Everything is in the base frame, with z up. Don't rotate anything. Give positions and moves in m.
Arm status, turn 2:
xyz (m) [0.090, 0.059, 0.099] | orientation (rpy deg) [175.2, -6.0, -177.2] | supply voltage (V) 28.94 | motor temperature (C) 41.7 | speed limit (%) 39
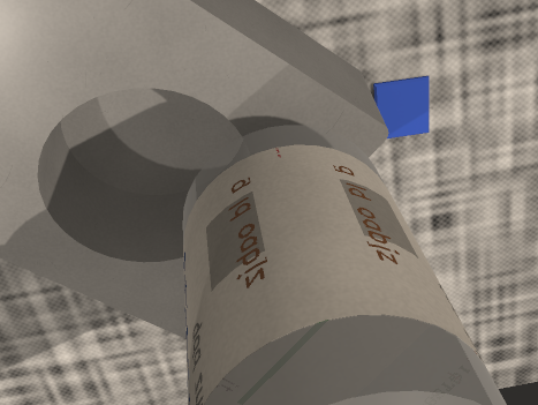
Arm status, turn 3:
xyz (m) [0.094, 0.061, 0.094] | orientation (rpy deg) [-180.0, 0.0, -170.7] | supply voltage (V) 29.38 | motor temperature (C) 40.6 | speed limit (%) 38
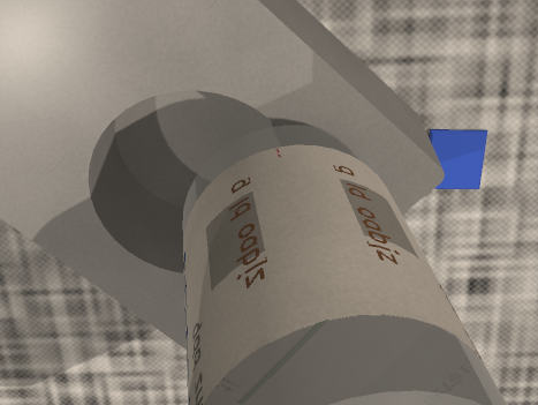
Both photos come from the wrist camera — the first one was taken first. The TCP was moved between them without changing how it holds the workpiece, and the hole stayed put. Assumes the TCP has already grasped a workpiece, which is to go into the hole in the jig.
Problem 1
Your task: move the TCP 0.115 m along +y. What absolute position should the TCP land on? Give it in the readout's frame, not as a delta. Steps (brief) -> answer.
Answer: Now at [0.094, 0.061, 0.094]
Move by [0.000, 0.115, 0.000]
x: 0.094 + 0.000 = 0.094
y: 0.061 + 0.115 = 0.176
z: 0.094 + 0.000 = 0.094
=> [0.094, 0.176, 0.094]
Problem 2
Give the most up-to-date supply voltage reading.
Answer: 29.38 V
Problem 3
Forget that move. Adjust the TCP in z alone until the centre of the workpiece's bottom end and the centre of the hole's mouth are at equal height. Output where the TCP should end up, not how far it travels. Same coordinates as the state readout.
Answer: [0.094, 0.061, 0.088]
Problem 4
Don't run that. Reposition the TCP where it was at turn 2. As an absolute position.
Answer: [0.090, 0.059, 0.099]
